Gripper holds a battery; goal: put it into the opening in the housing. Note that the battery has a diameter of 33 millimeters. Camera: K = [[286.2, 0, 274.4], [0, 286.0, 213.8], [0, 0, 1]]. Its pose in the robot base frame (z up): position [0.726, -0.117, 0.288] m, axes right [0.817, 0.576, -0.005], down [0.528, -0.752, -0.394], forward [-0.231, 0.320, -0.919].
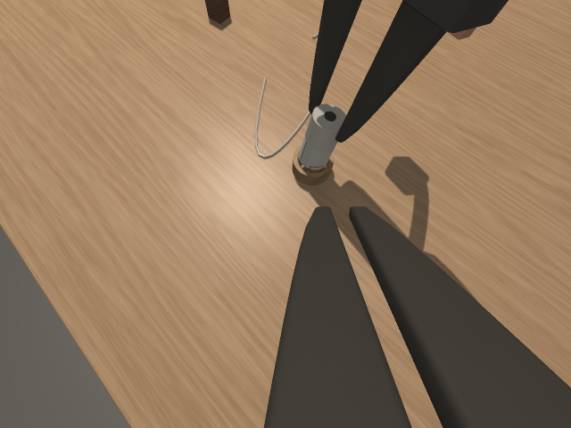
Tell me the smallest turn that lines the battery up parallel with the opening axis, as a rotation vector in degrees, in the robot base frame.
[7, -5, 0]
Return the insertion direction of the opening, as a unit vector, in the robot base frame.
[0.00, 0.00, -1.00]
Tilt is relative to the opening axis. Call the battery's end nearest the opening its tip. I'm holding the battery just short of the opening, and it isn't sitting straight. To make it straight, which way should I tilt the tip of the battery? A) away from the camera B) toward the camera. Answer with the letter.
A
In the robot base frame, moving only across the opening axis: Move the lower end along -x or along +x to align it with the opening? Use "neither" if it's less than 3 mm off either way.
neither
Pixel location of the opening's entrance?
(313, 159)
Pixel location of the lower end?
(313, 157)
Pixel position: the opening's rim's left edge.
(298, 156)
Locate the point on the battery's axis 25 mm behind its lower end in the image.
(319, 142)
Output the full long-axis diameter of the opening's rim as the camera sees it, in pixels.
30
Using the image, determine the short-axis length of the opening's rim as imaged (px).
25
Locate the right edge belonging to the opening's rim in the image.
(328, 161)
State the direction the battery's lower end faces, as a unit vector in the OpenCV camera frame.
[-0.14, 0.44, 0.89]
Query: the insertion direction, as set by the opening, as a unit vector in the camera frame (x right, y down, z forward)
[0.00, 0.39, 0.92]
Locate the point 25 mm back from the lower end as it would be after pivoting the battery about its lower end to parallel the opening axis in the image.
(315, 143)
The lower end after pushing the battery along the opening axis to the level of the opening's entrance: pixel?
(312, 159)
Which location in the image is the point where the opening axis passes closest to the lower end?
(313, 157)
